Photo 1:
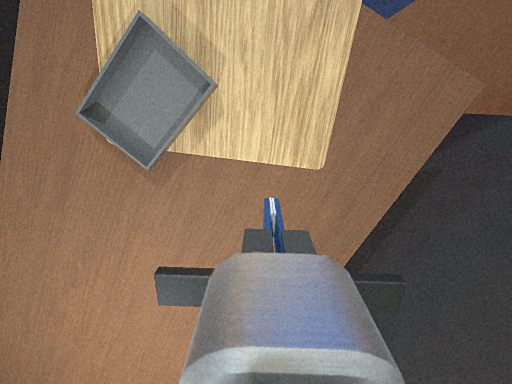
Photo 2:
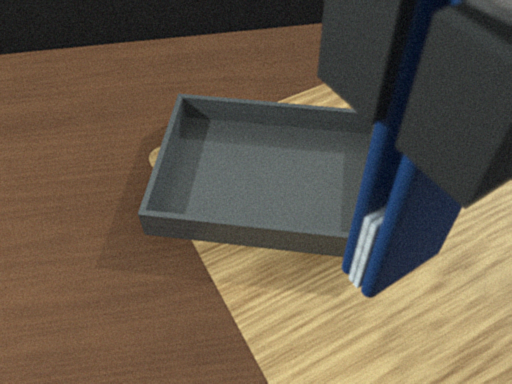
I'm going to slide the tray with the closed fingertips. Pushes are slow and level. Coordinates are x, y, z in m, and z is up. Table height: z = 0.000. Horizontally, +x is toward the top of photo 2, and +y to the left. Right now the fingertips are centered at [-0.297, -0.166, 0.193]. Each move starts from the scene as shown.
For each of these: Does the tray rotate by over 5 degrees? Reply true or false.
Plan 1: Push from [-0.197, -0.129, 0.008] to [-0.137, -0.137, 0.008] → false
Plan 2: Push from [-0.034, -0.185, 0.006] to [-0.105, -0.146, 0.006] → false
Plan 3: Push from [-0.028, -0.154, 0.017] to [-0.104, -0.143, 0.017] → false
